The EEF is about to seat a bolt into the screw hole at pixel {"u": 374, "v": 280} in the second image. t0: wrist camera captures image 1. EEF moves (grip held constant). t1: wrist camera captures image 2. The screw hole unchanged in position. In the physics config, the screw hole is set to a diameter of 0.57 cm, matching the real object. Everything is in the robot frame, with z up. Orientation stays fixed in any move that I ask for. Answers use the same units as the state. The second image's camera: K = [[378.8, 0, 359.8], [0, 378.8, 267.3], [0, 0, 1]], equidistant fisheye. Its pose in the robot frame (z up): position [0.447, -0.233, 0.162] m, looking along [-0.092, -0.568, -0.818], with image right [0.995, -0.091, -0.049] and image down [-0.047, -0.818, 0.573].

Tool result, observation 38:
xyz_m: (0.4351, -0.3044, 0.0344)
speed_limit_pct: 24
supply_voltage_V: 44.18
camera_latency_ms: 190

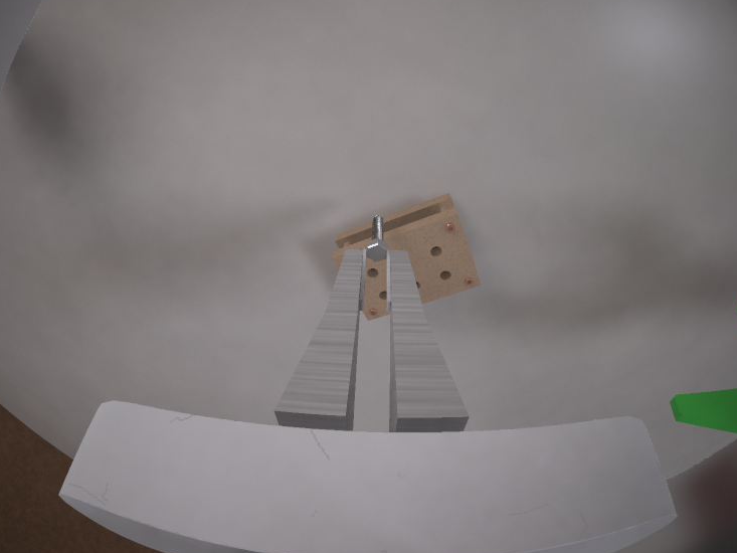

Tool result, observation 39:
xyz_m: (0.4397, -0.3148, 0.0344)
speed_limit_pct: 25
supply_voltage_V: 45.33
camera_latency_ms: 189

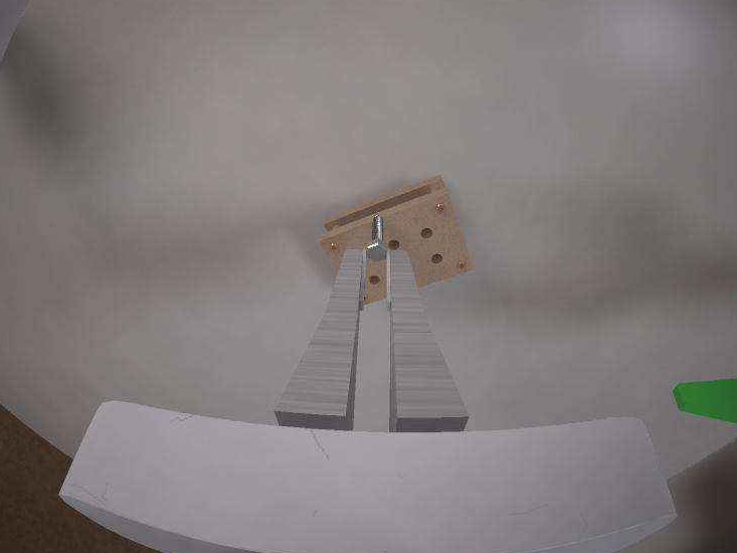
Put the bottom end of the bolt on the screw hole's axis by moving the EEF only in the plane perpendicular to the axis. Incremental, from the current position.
(-0.0045, -0.0363, 0.0000)

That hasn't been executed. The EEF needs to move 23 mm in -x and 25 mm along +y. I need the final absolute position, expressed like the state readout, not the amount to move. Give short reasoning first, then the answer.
Now at (0.4397, -0.3148, 0.0344)
Move by (-0.0230, 0.0250, 0.0000)
x: 0.4397 - 0.0230 = 0.4167
y: -0.3148 + 0.0250 = -0.2898
z: 0.0344 + 0.0000 = 0.0344
Final answer: (0.4167, -0.2898, 0.0344)

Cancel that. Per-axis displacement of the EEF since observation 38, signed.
(0.0046, -0.0104, 0.0000)
